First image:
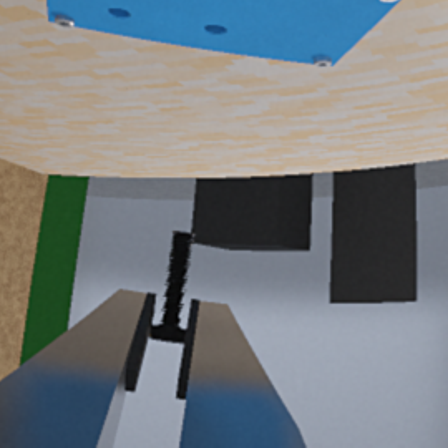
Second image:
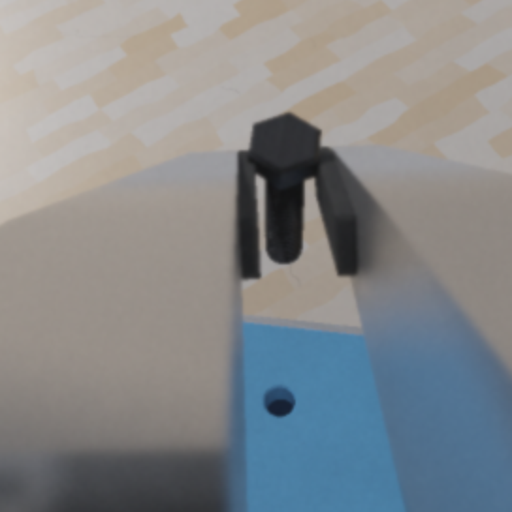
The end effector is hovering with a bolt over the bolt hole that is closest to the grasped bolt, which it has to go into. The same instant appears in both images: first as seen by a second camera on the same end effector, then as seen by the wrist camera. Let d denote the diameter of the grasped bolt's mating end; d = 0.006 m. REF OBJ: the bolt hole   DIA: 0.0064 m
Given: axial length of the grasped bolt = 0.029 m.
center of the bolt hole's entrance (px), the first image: (215, 29)
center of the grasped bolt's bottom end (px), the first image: (183, 232)
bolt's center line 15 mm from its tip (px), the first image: (175, 288)
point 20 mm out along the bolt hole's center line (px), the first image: (208, 95)
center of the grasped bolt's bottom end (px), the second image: (283, 249)
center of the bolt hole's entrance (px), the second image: (279, 401)
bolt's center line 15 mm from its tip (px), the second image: (284, 198)
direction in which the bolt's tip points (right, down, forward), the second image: [0.07, 0.63, 0.78]
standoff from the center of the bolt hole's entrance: 59.1 mm
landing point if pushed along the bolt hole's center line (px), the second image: (295, 403)
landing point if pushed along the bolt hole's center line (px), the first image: (204, 28)

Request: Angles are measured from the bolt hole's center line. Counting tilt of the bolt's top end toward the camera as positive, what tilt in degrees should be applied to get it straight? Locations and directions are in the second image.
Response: -2.8°

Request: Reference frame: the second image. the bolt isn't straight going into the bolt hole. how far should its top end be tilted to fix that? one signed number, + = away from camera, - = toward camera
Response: +2.8°

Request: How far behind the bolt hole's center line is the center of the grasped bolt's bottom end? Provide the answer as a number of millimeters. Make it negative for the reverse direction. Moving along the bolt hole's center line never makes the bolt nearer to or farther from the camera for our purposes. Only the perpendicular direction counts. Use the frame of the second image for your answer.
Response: -0.7

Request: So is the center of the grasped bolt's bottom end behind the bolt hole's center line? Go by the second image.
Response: no

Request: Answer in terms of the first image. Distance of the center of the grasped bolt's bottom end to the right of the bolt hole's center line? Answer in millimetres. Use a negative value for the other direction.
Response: -3.2

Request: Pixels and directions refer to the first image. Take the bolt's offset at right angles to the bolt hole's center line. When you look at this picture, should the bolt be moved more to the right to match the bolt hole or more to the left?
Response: right
